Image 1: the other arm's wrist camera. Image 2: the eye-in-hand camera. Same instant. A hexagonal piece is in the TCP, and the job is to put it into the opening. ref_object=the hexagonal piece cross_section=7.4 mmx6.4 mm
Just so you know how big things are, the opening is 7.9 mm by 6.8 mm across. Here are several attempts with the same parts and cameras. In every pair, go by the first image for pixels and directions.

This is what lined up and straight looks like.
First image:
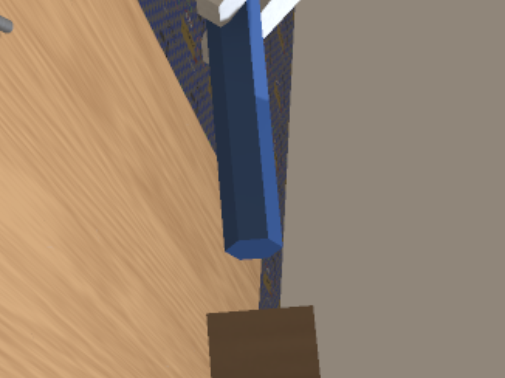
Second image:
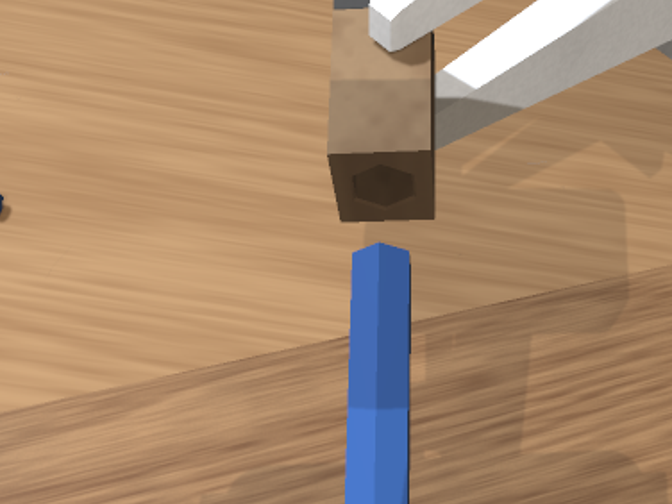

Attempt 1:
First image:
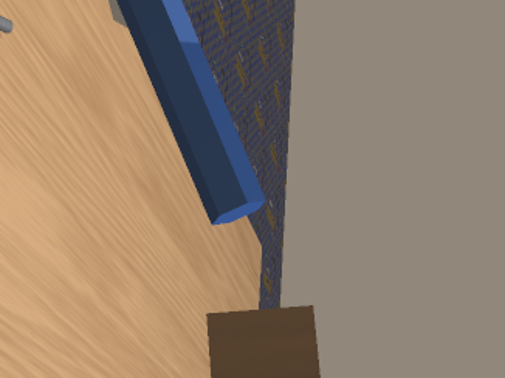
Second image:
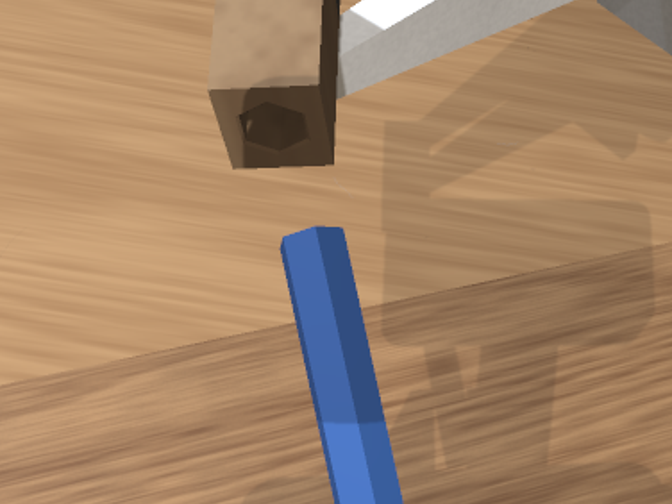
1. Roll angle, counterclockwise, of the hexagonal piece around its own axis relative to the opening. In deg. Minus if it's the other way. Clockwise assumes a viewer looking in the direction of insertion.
-13
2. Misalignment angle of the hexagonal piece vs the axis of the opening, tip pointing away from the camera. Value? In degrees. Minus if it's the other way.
12
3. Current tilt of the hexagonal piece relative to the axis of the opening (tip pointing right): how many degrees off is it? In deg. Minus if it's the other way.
18
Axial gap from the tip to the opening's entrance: 13.0 mm
